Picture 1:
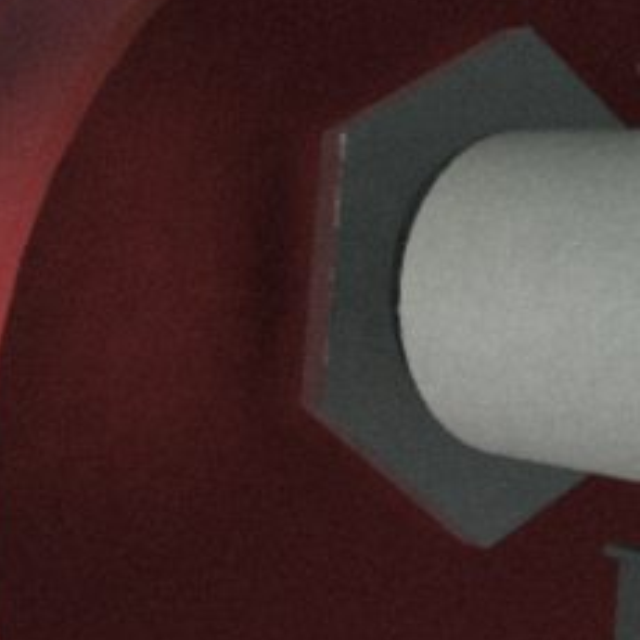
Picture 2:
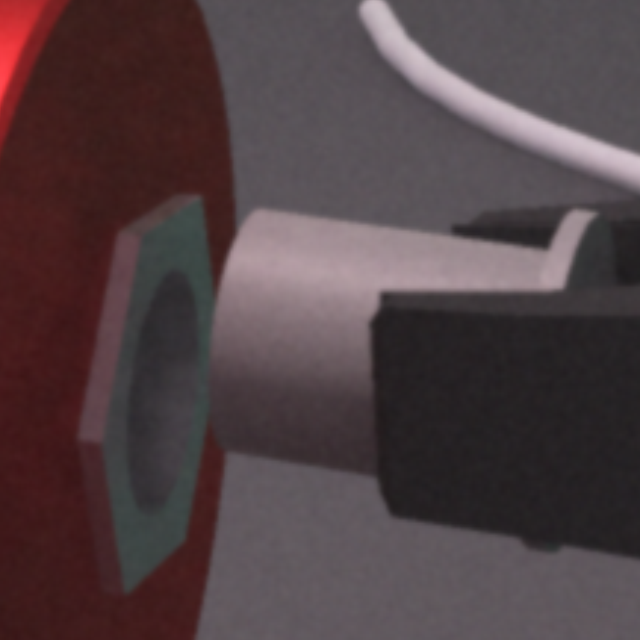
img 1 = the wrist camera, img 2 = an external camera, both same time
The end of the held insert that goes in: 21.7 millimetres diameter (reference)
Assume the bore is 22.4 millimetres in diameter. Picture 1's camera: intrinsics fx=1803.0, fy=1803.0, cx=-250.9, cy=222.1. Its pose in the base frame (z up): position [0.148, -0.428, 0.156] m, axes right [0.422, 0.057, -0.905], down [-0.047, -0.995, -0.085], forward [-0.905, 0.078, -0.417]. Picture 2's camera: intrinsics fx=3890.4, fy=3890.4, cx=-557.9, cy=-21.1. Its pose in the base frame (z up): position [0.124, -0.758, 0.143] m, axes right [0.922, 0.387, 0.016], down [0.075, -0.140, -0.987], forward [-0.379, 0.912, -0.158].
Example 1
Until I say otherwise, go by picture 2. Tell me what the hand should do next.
Shift the held insert 6.4 mm toward the bottom of the picture and 2.2 mm to the far side. Then guide it straight in.
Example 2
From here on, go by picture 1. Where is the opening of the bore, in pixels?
(508, 287)
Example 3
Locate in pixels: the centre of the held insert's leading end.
(520, 292)
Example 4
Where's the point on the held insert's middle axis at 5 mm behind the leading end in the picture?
(584, 298)
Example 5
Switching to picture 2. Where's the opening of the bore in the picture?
(163, 392)
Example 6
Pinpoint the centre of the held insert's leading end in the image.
(245, 330)
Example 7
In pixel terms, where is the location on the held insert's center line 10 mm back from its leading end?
(356, 348)
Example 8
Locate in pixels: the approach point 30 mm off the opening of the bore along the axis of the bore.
(502, 438)
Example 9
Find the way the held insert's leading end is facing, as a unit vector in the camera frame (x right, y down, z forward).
[-0.88, -0.11, 0.45]
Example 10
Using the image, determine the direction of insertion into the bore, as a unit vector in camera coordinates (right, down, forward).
[-0.89, -0.08, 0.44]
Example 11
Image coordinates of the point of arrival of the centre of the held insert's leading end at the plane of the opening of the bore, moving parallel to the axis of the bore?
(165, 320)
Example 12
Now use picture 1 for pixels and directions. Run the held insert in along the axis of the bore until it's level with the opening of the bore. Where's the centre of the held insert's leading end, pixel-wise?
(437, 286)
